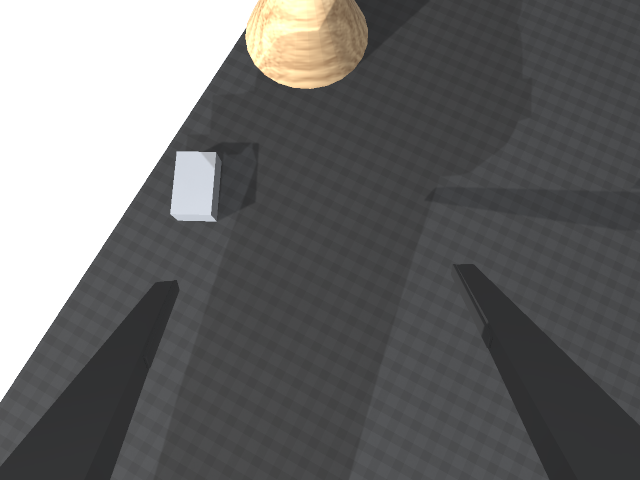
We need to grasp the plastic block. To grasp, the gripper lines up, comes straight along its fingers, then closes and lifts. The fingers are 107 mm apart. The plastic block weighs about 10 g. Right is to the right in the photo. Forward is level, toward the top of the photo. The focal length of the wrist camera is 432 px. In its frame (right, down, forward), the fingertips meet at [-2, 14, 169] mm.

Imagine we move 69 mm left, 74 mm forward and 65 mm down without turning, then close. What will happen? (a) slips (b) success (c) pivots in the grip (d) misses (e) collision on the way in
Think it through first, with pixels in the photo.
Open fingertips: [105, 170] and [290, 160]
Their height above the table: 7 mm
Way in: clear.
The fingers overlap it by 12 mm from their tips.
Width at the pads: 22 mm
Once gripped, the pads press on it about 5° from head-on.
Weight: about 10 g
Center of mass: [196, 186]
The pads can hold that.
Answer: b

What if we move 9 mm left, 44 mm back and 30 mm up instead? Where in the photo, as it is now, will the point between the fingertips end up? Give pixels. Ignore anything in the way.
[282, 410]

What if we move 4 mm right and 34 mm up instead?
[326, 261]
